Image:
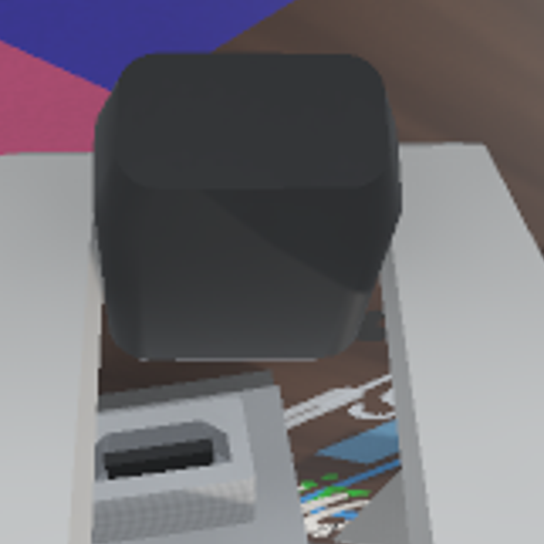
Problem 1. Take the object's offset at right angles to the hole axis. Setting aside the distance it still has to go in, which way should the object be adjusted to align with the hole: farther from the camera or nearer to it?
Farther
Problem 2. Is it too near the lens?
Yes
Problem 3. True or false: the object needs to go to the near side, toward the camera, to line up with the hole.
False
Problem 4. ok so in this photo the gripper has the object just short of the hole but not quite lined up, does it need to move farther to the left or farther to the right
farther to the left
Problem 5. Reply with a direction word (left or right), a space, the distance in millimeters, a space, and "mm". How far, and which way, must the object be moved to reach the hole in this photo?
left 7.7 mm
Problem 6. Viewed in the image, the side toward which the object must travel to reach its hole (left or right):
Left
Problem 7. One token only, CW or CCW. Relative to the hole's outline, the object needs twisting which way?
CCW
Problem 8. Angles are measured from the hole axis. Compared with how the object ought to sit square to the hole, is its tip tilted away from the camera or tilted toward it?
Away from the camera
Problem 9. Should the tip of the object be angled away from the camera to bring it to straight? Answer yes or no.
no
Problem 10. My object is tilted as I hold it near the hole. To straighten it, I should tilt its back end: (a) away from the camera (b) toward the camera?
a
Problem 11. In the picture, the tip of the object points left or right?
left
